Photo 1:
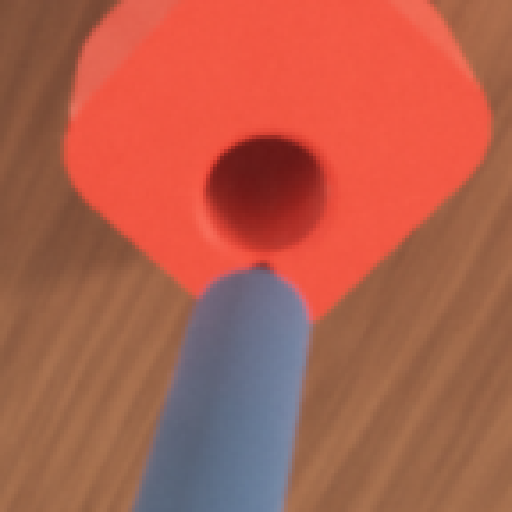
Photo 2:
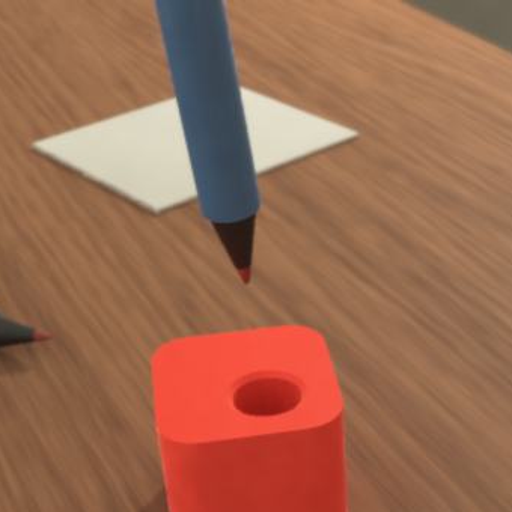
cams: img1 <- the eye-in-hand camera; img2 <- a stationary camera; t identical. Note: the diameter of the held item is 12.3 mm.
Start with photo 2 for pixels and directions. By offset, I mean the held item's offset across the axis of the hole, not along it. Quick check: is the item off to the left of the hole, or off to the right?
It's off to the left.
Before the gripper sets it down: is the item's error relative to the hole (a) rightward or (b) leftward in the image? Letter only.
b
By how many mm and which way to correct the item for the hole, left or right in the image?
2 mm right
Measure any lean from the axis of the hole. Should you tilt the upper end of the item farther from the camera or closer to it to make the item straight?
farther
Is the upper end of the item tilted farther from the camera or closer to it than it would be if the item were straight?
closer
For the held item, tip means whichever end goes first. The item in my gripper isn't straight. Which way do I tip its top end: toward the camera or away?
Away from the camera.
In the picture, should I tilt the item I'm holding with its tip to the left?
Yes
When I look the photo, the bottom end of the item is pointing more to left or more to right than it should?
right
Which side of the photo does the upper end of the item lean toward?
The left.
